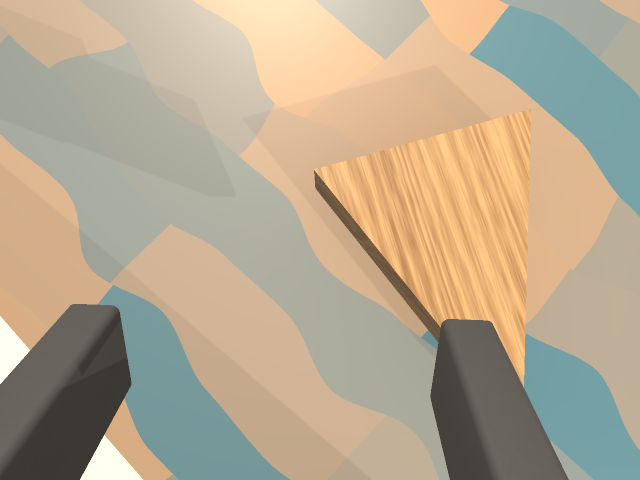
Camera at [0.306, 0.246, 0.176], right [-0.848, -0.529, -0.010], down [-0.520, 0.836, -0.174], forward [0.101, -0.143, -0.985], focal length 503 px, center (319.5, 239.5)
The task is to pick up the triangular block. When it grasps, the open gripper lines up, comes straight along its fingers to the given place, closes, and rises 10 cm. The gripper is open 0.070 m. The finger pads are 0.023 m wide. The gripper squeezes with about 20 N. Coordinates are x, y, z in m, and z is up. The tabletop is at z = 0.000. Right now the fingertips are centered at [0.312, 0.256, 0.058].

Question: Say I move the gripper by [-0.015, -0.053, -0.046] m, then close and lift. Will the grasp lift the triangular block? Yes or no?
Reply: Yes

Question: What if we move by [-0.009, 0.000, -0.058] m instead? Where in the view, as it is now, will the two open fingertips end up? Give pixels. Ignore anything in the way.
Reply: [216, 354] and [421, 362]

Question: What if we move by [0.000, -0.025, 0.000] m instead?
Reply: [190, 253] and [487, 264]

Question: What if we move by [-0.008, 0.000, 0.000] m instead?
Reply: [156, 363] and [464, 376]

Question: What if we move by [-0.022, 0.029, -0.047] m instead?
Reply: [188, 459] and [415, 470]

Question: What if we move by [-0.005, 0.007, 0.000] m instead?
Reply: [126, 384] and [436, 397]

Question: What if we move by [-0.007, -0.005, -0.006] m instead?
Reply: [172, 343] and [464, 355]

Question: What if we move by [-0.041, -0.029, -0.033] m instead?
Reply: [341, 329] and [580, 339]
